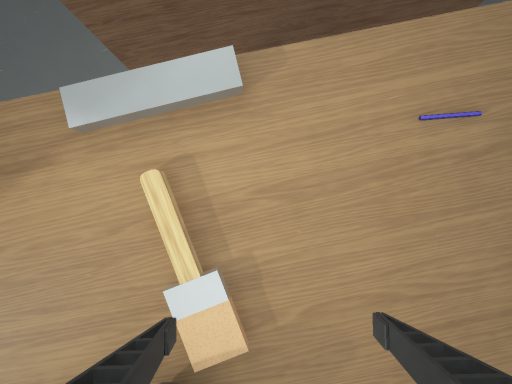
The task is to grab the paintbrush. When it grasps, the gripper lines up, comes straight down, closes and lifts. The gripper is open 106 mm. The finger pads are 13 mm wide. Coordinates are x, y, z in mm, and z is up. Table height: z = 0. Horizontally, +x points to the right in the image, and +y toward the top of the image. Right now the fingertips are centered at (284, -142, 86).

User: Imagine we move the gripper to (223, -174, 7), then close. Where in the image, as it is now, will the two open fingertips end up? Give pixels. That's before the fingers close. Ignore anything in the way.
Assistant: (130, 320) and (257, 317)

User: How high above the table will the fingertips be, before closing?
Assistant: 7 mm

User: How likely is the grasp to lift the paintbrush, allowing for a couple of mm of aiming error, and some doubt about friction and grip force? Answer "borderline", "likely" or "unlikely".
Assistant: likely
